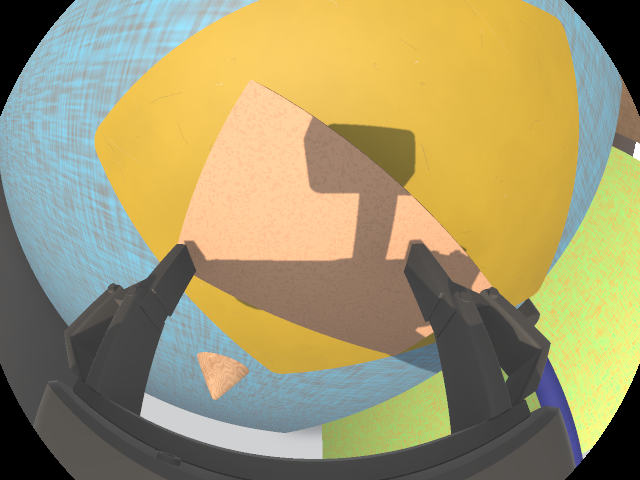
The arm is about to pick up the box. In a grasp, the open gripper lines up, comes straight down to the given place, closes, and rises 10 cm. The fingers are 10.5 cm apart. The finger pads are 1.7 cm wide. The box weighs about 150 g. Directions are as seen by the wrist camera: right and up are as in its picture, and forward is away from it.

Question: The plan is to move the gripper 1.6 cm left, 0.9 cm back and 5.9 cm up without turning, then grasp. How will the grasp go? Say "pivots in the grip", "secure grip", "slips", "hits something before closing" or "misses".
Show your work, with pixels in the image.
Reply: Open fingertips: (167, 144) and (374, 129)
Their height above the table: 1.1 cm
Way in: clear.
The fingers overlap it by 1.9 cm from their tips.
They meet a corner or a slope.
That's too steep for friction to hold.
Answer: slips

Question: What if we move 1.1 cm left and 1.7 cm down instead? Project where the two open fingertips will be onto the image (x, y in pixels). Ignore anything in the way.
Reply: (177, 288) and (384, 293)

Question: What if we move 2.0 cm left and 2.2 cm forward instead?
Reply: (185, 254) and (358, 255)

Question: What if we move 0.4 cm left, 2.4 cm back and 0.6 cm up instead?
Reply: (154, 247) and (423, 248)

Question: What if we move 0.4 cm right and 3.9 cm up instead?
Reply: (199, 179) and (412, 176)

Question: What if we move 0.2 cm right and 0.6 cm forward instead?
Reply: (201, 257) and (407, 257)
